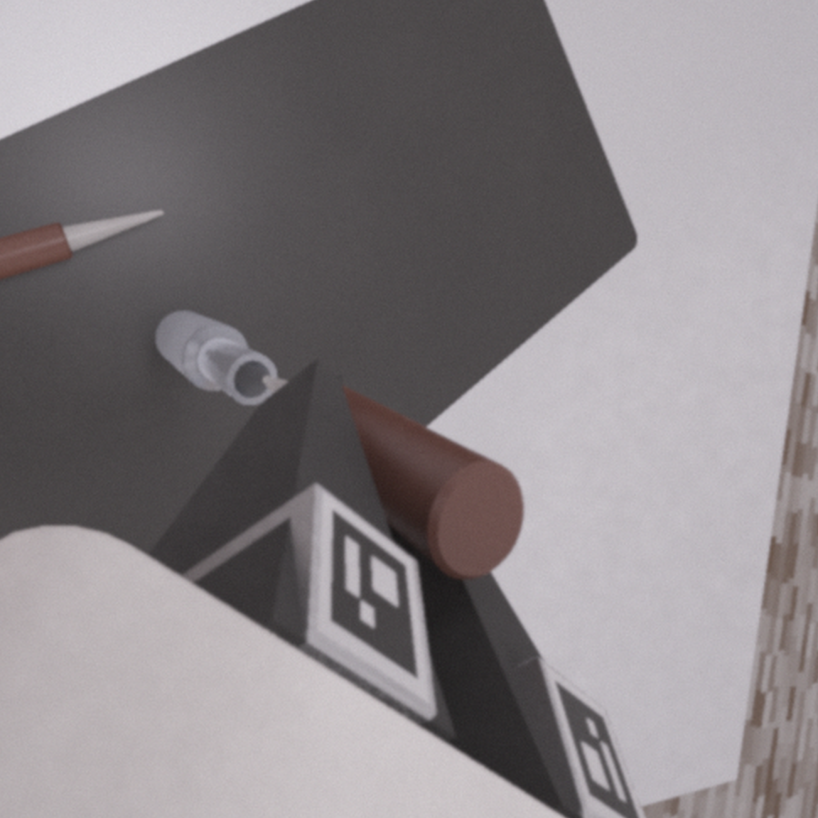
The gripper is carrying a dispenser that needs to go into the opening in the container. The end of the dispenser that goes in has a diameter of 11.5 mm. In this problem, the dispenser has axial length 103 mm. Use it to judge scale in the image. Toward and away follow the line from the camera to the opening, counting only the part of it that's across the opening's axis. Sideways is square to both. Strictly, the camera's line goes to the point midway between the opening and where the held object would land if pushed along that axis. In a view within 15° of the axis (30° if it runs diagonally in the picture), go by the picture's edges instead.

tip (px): (266, 379)
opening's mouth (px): (252, 379)
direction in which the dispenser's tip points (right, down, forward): [-0.43, -0.04, 0.90]
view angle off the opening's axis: 19.7°
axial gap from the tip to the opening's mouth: 10.5 mm
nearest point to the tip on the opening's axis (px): (262, 385)
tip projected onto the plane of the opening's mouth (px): (256, 373)
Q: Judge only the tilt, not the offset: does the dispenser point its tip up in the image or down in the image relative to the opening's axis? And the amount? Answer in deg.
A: 1.4° up
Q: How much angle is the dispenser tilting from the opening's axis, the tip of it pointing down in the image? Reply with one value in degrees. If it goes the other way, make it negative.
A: -1.4
